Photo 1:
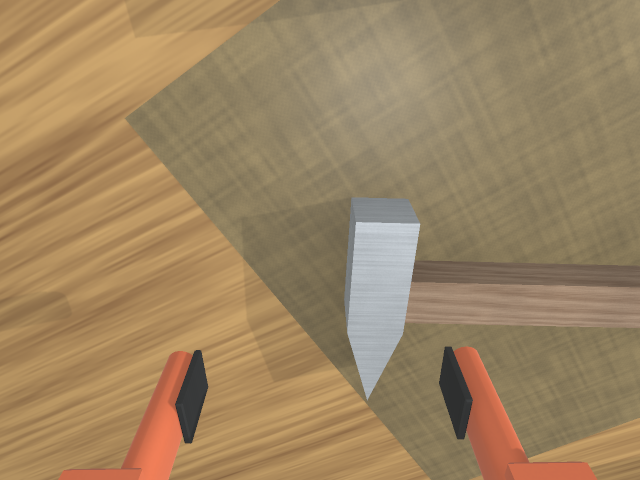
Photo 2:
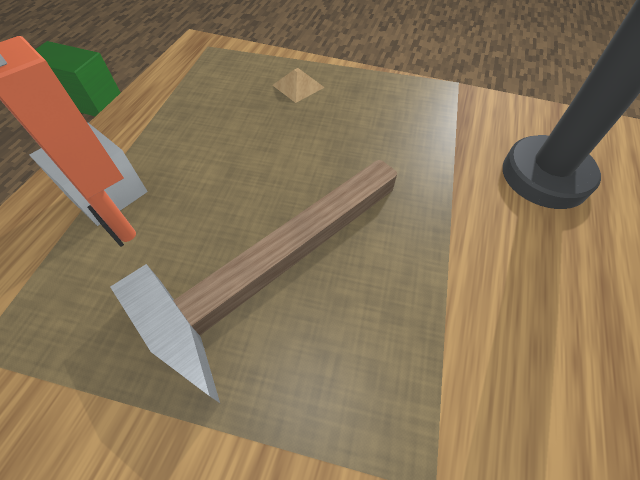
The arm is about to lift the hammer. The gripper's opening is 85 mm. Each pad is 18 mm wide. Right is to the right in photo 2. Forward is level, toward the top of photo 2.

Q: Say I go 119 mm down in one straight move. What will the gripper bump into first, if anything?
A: The hammer
